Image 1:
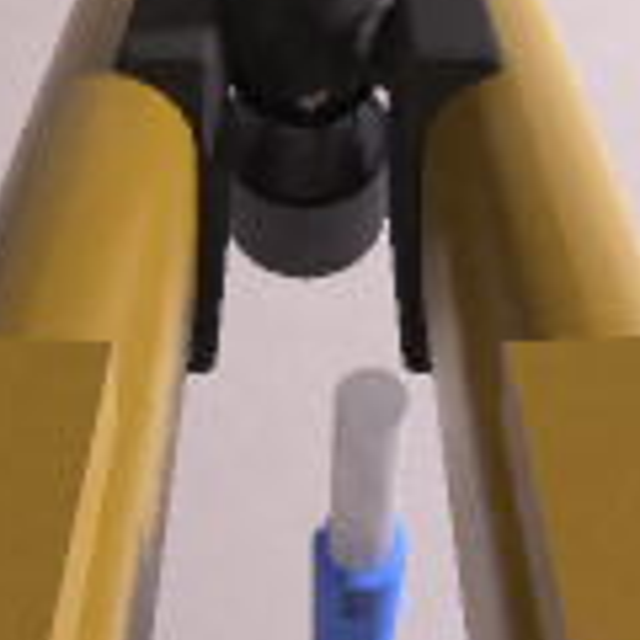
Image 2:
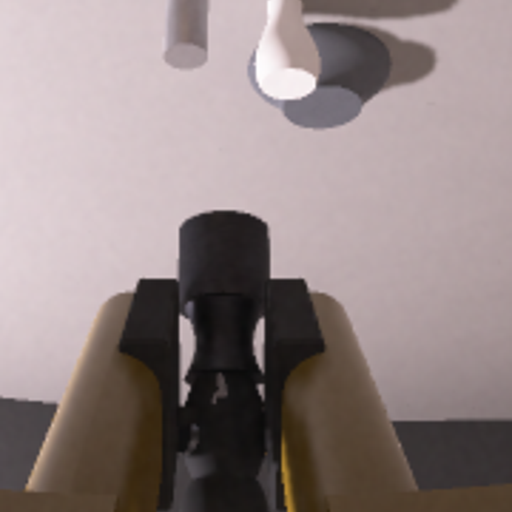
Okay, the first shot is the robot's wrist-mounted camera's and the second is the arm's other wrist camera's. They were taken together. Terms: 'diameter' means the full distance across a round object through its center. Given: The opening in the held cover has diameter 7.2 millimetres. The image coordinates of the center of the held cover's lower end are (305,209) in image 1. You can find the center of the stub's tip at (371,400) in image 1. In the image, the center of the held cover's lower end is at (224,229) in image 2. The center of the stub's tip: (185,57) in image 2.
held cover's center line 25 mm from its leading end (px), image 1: (304,43)
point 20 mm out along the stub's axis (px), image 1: (377,310)
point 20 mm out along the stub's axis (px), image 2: (182,174)
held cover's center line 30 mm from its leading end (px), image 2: (224,434)
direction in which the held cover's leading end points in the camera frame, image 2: [0.00, -0.79, 0.62]
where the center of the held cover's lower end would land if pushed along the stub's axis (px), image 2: (223,81)
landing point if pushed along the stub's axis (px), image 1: (305,335)
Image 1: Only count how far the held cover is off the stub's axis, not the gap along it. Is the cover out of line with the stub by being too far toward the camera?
No
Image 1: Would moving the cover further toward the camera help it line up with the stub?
Yes
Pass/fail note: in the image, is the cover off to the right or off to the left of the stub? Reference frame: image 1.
Off to the left
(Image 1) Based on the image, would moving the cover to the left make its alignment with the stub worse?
Yes
